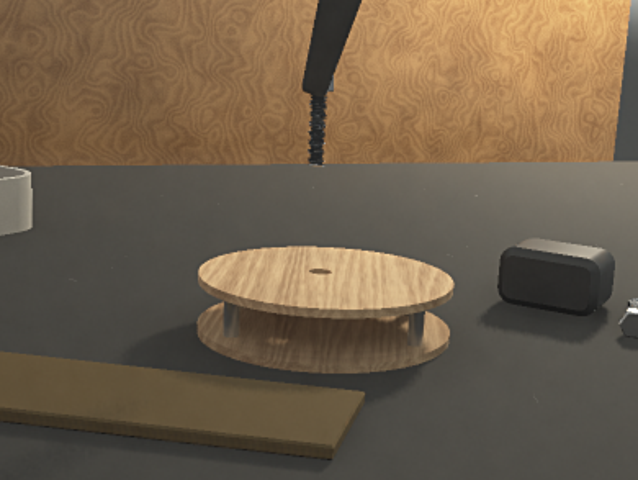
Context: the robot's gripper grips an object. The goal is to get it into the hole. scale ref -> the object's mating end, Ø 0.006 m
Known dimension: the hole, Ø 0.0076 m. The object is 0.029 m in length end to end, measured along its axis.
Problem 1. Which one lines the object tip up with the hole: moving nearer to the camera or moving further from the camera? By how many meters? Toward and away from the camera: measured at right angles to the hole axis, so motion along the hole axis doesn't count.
Hard to tell from this view: probably between 0.0050 m nearer and 0.0050 m further. I'd look again from closer, or from another side.

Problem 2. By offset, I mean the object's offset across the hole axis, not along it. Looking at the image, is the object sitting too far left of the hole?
Yes

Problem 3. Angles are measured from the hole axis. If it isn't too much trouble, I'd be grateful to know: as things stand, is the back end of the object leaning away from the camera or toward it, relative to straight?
Away

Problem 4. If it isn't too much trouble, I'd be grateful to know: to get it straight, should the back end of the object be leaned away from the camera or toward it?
Toward
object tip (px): (315, 166)
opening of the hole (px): (320, 271)
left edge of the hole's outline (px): (308, 270)
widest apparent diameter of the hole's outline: 23 px
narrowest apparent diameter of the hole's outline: 5 px
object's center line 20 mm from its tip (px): (318, 102)
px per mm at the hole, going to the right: 3.1
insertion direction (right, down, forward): [-0.08, 0.97, 0.22]
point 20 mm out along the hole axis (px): (323, 211)

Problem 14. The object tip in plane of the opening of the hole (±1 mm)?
no
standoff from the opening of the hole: 0.0351 m
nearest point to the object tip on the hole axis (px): (325, 165)
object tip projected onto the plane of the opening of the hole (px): (310, 272)
